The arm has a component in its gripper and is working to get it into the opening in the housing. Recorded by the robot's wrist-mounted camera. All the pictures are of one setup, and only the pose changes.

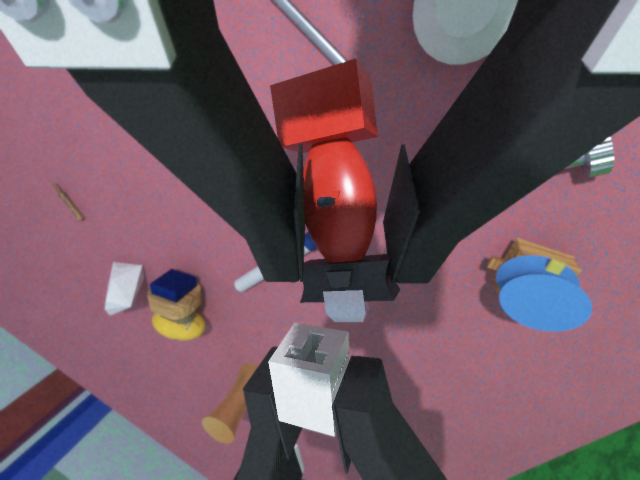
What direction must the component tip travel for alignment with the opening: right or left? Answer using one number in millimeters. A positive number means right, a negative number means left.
-12.7
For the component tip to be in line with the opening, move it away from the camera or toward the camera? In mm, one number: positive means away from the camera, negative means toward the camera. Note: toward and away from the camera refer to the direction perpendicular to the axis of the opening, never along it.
1.2
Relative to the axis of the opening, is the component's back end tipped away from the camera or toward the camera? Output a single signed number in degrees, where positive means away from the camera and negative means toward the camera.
18
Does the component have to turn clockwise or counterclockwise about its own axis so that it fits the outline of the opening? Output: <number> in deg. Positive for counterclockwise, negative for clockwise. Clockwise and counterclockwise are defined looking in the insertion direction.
0
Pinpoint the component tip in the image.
(352, 317)
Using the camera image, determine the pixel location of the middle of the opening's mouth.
(310, 345)
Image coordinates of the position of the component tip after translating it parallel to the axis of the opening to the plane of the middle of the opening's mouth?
(353, 345)
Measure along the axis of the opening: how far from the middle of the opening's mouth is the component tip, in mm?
9.9 mm

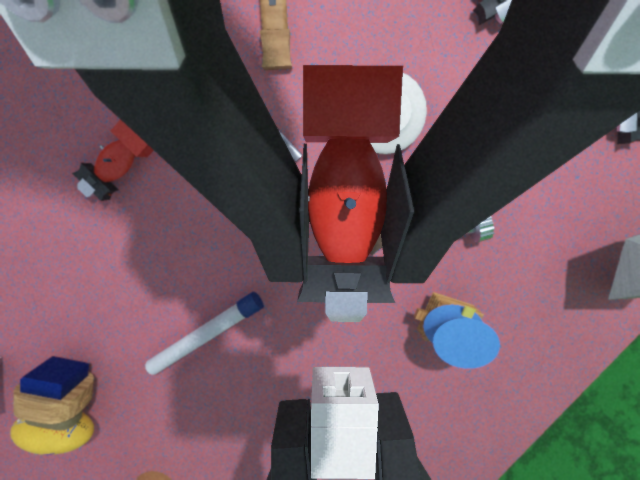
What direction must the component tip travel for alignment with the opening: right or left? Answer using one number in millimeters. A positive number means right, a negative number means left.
0.0
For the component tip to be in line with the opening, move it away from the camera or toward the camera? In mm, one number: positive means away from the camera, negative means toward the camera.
0.0
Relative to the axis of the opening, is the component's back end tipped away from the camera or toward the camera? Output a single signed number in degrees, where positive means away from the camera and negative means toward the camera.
0
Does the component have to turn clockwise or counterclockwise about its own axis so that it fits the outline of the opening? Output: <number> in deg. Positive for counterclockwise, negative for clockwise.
0
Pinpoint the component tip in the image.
(344, 316)
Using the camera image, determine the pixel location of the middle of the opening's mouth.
(342, 383)
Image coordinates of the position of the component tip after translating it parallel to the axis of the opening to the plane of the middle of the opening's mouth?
(342, 383)
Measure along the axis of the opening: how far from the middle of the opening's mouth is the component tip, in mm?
21.2 mm

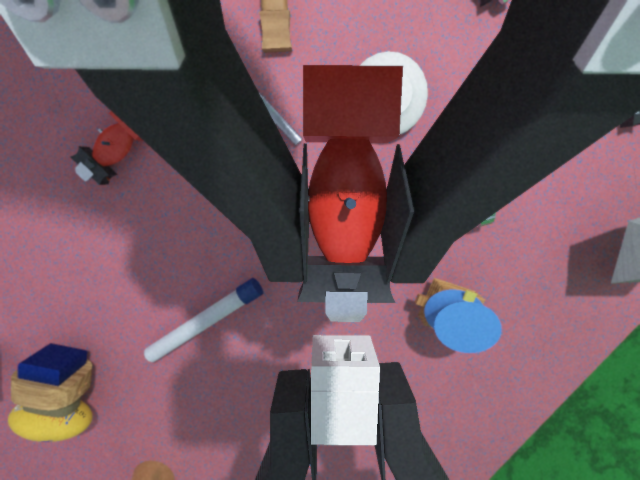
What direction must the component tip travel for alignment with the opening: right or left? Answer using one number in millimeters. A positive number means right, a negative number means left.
-0.1
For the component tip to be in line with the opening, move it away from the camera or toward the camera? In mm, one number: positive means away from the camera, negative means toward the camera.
0.2
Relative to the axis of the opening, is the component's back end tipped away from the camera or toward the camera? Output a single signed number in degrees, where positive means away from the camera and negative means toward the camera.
0
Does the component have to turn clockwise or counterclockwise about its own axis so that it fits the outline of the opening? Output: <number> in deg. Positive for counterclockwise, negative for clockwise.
0
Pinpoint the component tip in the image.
(344, 316)
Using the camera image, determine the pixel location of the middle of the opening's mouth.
(343, 349)
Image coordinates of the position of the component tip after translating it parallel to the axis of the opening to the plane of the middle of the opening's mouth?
(343, 349)
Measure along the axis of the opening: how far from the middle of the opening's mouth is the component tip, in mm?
10.4 mm

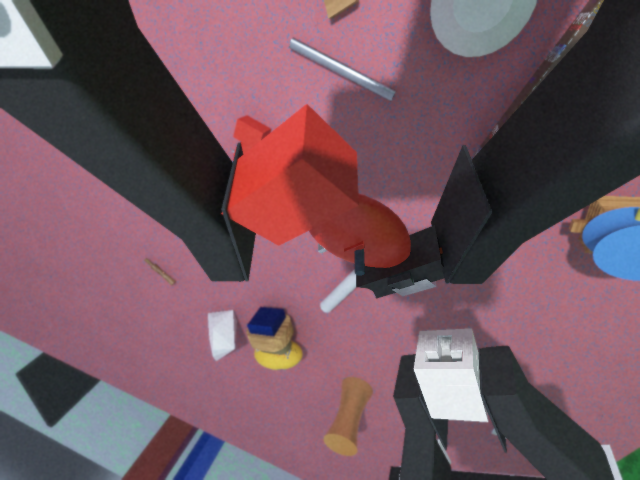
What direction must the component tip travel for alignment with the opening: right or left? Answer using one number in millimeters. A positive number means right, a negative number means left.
0.2
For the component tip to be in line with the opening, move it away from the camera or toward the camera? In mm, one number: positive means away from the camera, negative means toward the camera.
-0.1
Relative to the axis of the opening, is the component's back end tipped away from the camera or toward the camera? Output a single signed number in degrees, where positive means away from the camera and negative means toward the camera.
-29
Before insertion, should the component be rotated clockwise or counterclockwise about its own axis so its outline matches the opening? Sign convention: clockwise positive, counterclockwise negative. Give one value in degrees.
1
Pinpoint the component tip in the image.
(421, 278)
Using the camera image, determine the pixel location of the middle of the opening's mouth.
(443, 348)
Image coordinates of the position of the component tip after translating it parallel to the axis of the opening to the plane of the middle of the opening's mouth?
(443, 347)
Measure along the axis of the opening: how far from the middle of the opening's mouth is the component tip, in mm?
28.1 mm
